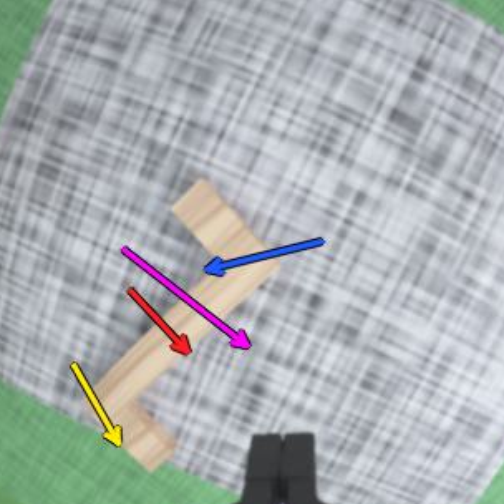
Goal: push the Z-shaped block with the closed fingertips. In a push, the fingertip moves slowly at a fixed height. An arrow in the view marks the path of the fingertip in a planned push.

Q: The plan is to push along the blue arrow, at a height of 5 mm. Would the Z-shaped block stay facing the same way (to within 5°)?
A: No
